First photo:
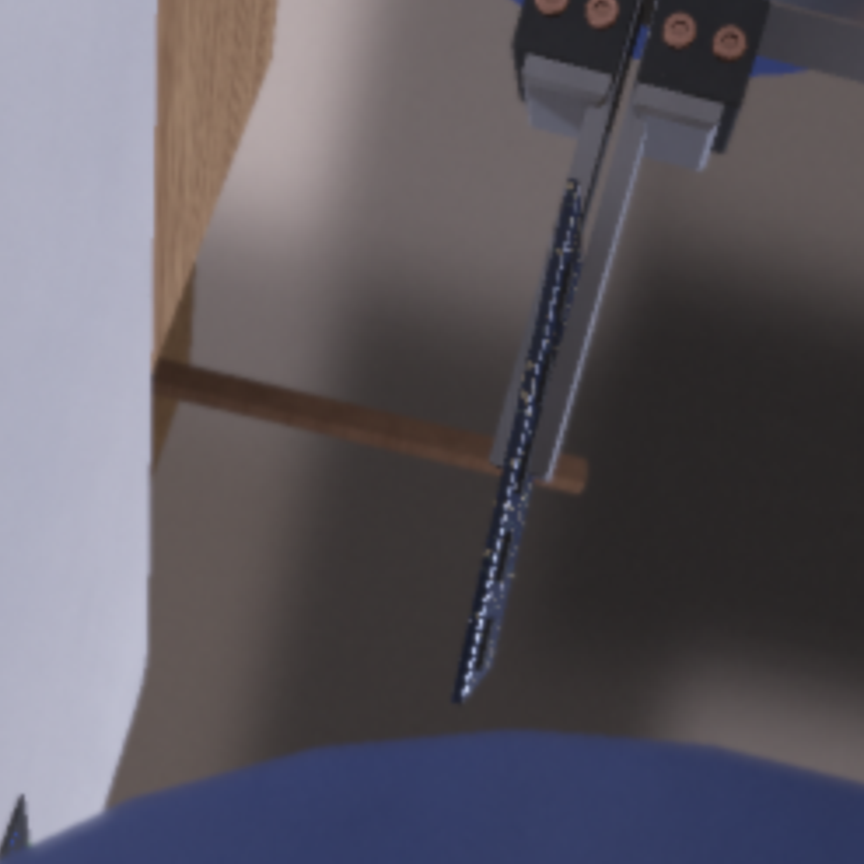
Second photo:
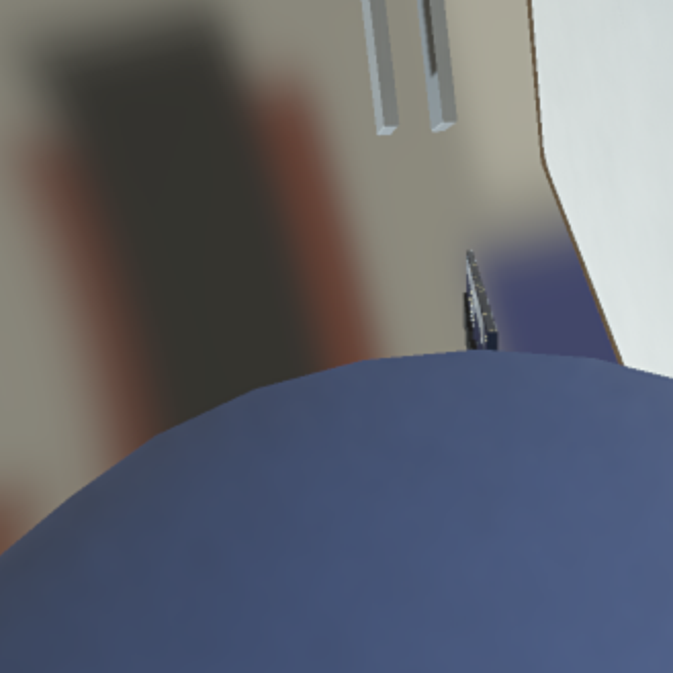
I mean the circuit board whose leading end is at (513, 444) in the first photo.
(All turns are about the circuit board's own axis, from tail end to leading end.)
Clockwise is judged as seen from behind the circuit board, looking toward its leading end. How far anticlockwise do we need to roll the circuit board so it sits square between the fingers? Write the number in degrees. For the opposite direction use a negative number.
3
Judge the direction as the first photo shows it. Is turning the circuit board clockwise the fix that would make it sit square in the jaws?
yes
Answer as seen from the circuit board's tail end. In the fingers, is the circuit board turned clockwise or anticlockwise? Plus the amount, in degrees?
3° clockwise
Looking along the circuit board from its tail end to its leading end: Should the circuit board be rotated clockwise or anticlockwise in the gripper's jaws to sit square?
anticlockwise
